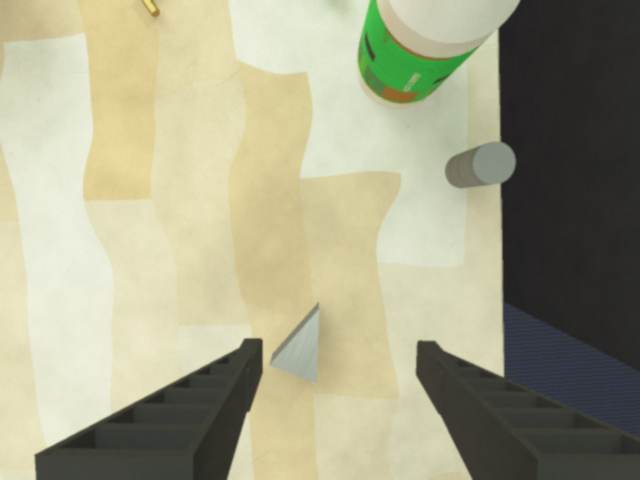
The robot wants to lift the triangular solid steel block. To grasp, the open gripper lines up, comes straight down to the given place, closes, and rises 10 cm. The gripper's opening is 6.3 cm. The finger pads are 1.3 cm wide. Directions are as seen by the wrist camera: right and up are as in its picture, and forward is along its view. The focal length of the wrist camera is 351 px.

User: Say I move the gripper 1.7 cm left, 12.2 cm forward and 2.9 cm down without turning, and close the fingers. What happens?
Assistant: It's held firmly, and lifts cleanly.

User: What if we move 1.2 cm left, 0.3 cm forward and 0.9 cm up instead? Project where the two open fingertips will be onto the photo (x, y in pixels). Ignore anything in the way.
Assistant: [235, 332] and [384, 334]

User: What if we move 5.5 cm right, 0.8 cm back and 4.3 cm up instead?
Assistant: [401, 253] and [562, 255]

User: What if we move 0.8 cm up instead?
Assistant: [263, 335] and [415, 337]

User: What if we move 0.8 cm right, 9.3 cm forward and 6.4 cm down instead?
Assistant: [297, 404] and [390, 405]
